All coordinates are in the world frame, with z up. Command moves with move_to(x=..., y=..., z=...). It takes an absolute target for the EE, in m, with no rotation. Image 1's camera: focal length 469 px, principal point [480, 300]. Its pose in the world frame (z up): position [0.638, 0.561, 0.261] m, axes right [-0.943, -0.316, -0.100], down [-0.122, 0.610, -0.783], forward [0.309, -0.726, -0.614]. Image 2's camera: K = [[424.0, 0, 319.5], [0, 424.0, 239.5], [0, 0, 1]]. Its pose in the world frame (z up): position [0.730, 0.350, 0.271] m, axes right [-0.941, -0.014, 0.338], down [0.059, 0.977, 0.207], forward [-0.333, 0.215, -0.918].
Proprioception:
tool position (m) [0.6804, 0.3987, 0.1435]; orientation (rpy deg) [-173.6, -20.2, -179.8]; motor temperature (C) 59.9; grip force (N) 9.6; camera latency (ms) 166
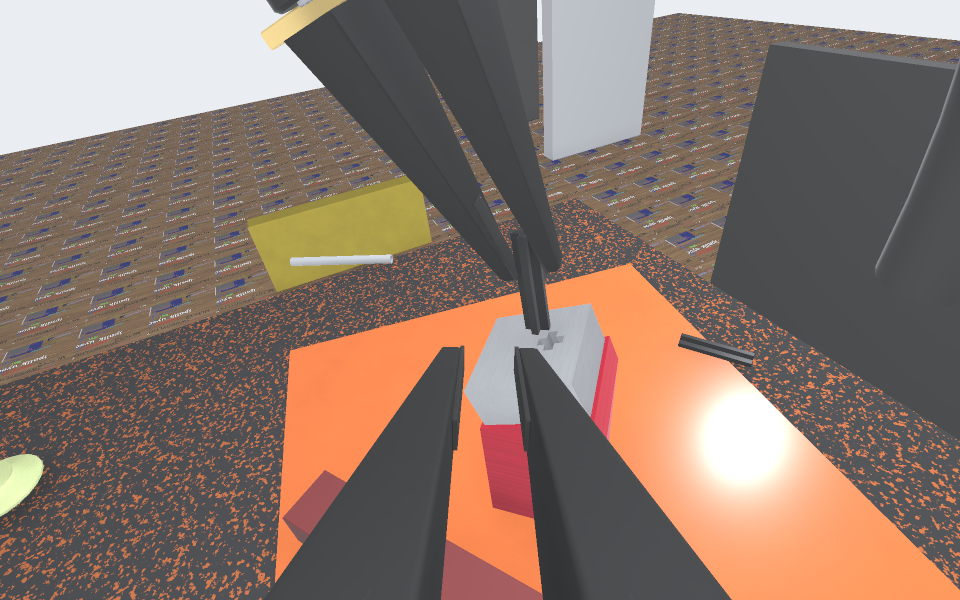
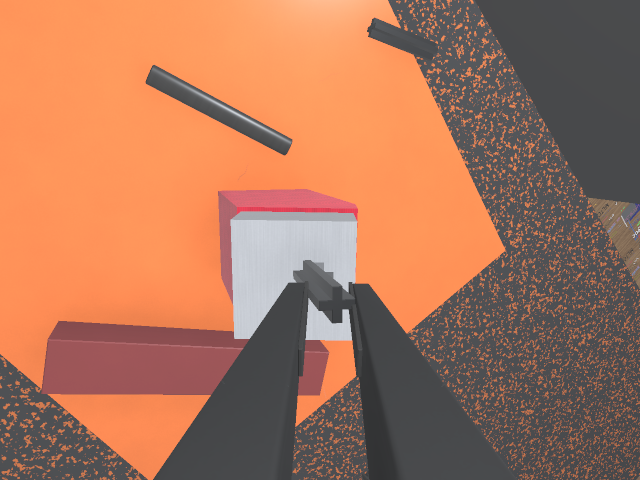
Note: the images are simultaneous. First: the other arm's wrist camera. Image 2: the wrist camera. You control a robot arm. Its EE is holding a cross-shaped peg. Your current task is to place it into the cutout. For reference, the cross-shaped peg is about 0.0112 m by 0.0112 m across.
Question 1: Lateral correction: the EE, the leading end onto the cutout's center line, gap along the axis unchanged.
move_to(x=0.6760, y=0.4019, z=0.1451)
